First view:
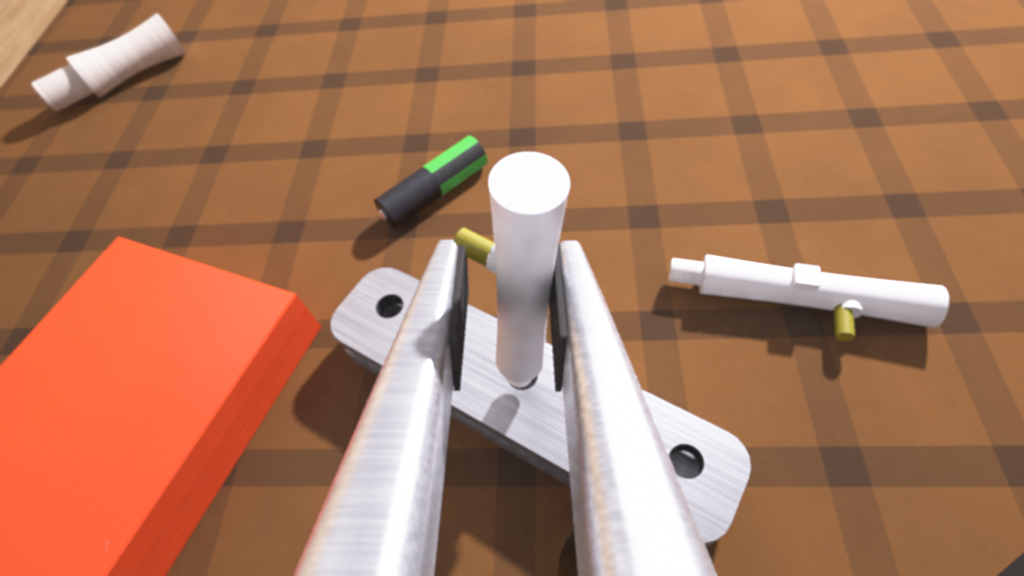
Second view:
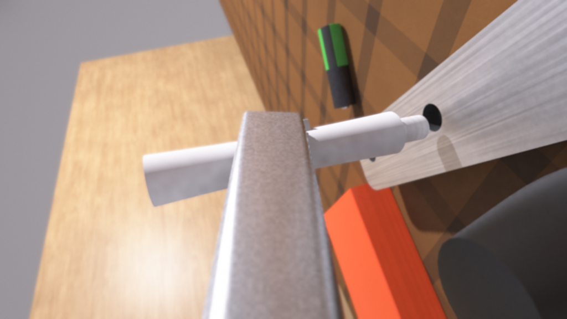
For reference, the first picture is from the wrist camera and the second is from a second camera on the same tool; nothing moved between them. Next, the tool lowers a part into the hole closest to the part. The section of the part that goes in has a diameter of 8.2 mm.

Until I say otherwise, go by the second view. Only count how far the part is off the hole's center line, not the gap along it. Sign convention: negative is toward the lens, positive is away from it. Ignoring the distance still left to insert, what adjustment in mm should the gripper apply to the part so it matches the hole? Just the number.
1
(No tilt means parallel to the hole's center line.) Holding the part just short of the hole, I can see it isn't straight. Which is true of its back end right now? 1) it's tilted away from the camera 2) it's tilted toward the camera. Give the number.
2
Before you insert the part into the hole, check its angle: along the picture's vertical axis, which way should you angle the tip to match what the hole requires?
Up
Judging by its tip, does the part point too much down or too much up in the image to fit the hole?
down
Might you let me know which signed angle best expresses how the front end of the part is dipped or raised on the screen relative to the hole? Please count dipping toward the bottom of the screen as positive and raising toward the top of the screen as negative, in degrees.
+3°
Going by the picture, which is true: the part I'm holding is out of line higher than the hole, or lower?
lower
